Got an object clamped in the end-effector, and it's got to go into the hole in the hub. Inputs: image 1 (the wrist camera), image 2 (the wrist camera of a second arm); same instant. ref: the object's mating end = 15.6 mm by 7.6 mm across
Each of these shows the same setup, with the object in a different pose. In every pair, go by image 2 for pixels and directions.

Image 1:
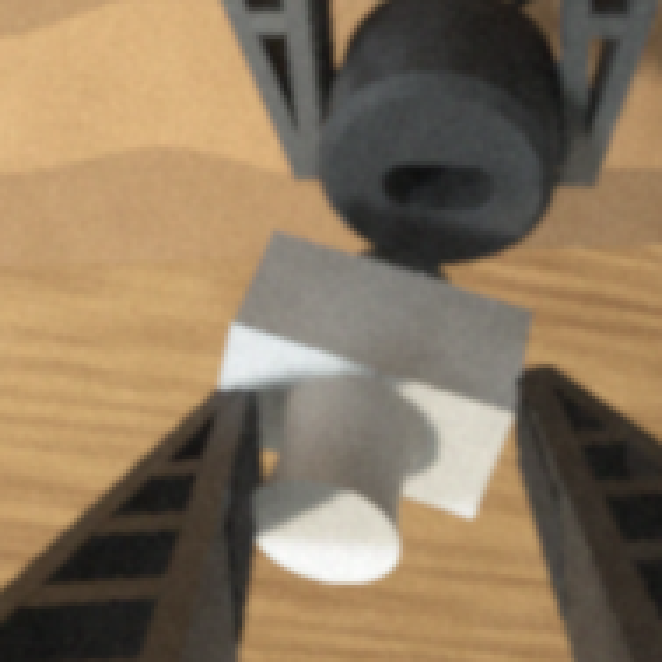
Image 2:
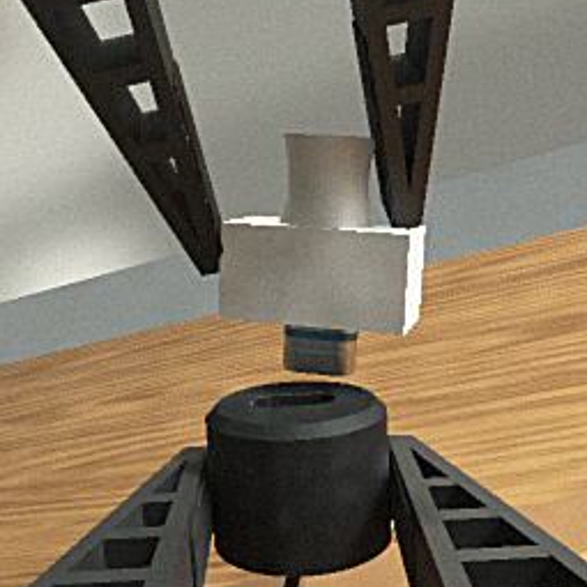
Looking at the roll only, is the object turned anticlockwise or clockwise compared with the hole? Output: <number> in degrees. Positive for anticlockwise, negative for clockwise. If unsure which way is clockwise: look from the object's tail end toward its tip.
-16
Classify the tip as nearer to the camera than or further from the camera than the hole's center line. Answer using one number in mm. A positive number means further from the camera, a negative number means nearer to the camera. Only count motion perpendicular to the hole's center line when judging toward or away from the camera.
14.7
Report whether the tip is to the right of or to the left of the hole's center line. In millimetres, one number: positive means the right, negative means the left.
5.7
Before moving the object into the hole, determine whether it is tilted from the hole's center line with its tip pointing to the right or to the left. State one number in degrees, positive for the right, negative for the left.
-6
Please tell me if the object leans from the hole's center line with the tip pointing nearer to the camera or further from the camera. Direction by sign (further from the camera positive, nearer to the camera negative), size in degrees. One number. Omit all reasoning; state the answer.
0
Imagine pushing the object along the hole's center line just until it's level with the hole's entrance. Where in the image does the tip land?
(319, 379)

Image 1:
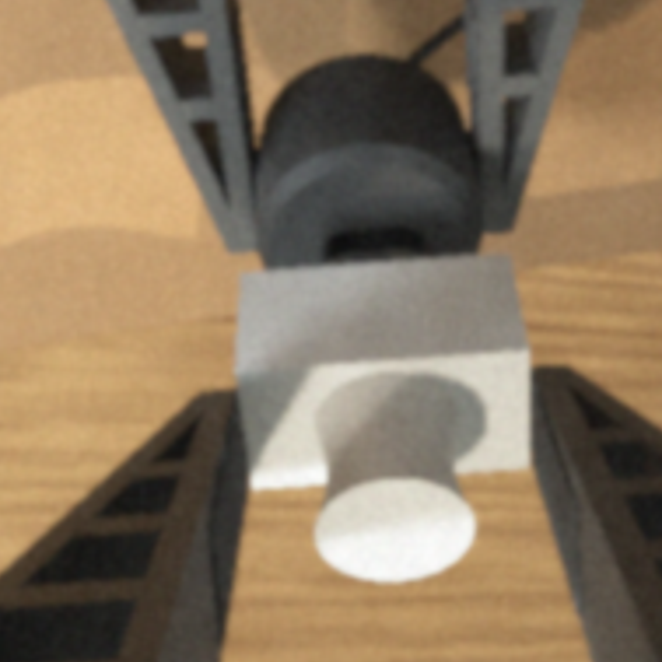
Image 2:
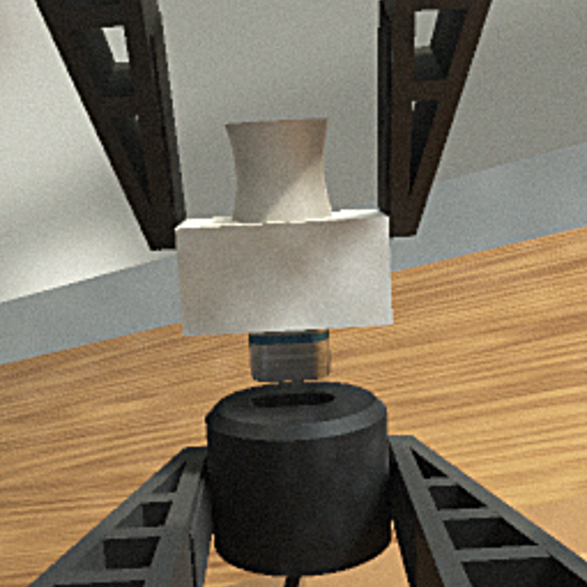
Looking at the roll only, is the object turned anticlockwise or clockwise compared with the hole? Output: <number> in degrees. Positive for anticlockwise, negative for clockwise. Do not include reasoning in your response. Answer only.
0
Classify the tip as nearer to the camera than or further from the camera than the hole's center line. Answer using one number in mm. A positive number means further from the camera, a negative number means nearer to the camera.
0.0
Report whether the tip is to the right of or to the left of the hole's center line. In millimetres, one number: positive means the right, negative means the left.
0.0
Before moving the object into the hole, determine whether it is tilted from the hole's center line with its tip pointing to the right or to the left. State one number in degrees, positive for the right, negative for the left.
0
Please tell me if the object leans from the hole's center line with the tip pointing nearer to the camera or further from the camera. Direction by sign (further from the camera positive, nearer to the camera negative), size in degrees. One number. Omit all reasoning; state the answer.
0
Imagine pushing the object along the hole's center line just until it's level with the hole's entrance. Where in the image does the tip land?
(292, 399)

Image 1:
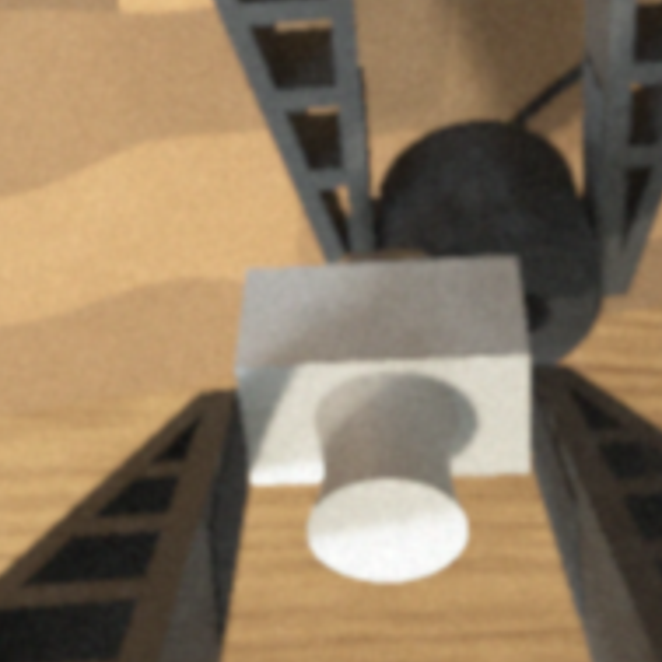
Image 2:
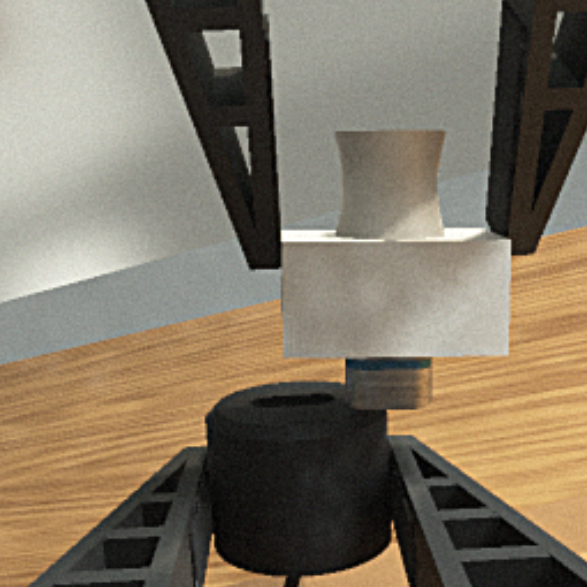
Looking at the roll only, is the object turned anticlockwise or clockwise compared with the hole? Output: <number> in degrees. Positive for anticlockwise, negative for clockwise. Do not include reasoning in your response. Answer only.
0
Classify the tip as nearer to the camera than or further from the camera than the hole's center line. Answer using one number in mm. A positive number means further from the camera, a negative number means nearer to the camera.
-12.0
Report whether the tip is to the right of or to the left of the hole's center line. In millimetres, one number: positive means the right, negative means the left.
18.1
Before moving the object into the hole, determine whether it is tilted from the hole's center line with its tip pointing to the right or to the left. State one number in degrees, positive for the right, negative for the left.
-3
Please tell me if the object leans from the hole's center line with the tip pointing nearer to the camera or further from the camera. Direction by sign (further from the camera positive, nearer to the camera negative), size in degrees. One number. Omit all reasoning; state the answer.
0
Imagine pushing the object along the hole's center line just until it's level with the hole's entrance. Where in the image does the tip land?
(388, 413)
